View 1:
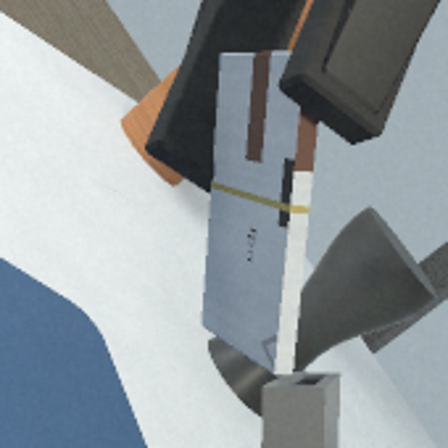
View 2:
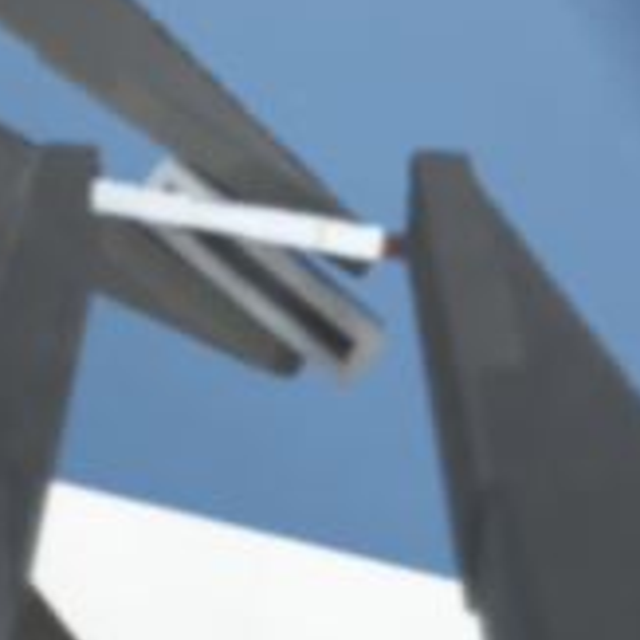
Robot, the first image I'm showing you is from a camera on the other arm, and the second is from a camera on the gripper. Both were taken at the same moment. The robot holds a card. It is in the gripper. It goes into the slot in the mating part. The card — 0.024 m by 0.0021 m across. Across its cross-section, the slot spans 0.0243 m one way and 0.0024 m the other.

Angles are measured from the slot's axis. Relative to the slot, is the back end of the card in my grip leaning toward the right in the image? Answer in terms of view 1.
Yes
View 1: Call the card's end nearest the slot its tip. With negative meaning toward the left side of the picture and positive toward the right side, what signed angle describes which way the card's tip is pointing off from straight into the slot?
-4°
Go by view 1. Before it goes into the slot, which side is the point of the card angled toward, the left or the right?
It's angled toward the left.
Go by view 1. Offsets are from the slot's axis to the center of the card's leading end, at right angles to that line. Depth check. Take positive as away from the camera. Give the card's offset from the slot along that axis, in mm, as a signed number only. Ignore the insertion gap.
+3.3
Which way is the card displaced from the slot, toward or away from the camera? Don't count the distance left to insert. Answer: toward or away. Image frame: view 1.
away
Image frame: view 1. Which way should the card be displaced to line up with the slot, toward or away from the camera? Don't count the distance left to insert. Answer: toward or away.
toward
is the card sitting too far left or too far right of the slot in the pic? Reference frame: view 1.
too far left
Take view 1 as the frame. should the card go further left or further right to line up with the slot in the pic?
further right
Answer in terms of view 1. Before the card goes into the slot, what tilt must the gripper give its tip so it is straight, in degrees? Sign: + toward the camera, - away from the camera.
+11°
